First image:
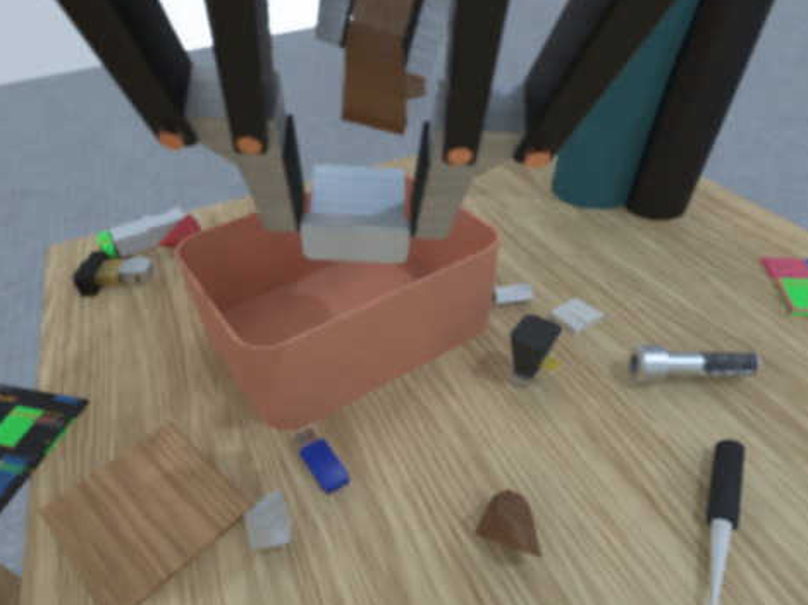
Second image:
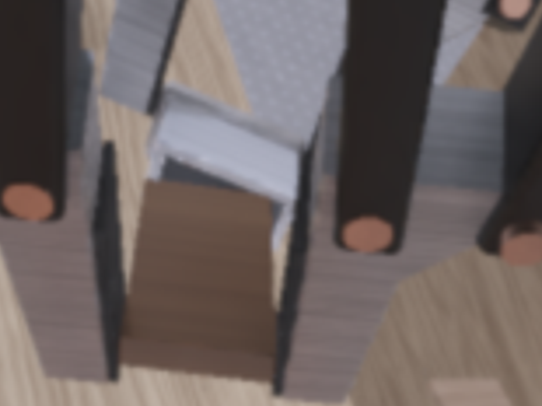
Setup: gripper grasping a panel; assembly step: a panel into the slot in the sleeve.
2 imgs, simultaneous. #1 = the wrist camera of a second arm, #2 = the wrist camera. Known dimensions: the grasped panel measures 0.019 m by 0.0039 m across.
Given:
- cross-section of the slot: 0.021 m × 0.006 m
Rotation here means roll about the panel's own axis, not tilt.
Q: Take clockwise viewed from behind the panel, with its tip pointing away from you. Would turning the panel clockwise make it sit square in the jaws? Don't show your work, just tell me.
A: no
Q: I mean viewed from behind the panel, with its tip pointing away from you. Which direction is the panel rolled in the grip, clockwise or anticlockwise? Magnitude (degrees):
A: 3 deg clockwise
